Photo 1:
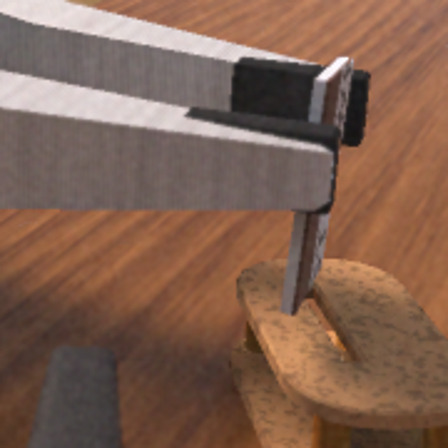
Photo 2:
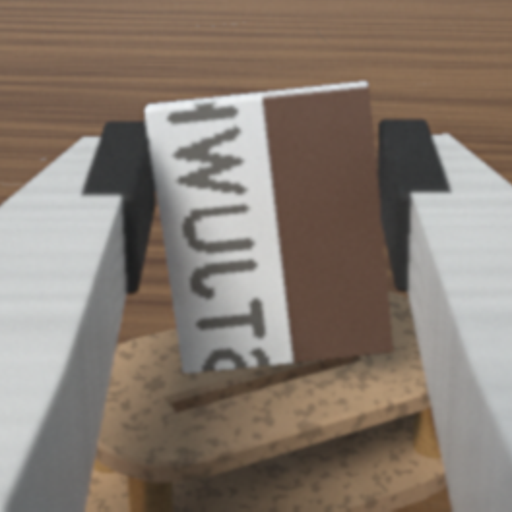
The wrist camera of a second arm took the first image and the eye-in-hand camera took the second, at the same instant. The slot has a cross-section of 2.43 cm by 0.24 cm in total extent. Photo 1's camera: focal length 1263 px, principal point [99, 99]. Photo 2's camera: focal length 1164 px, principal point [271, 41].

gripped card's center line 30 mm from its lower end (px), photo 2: [258, 112]
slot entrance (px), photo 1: [329, 320]

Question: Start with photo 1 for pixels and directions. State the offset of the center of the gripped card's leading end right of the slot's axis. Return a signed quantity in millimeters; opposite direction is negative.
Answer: -4.3

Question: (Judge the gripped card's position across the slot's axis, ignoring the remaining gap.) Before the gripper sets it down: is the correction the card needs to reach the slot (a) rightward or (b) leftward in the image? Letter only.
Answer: a
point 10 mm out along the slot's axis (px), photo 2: [268, 302]
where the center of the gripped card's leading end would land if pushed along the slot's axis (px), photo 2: [288, 397]

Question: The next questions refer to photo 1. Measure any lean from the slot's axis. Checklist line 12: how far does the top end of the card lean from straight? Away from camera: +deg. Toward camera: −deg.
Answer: 6°
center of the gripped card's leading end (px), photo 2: [288, 359]
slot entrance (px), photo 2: [269, 377]
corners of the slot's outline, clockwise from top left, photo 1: [299, 284], [314, 284], [364, 360], [346, 360]
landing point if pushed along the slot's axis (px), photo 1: [299, 321]

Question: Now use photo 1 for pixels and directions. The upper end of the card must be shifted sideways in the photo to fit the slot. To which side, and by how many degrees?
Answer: Left, 3°

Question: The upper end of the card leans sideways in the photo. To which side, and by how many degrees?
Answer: Right, 3°

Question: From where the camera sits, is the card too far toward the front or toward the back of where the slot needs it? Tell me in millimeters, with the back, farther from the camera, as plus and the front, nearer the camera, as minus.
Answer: -1.7 mm

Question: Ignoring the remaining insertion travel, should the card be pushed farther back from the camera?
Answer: Yes.
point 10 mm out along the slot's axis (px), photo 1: [335, 255]
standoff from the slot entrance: 5.0 mm
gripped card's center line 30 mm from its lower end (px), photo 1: [333, 82]
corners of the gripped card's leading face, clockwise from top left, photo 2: [184, 365], [392, 344], [393, 353], [183, 374]
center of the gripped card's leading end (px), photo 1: [301, 289]

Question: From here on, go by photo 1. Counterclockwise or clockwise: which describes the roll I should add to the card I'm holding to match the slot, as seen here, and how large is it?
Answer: Counterclockwise, 25°.

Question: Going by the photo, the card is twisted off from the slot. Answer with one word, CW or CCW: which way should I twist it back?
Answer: CCW

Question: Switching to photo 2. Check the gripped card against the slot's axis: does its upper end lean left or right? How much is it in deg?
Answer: left, 6°
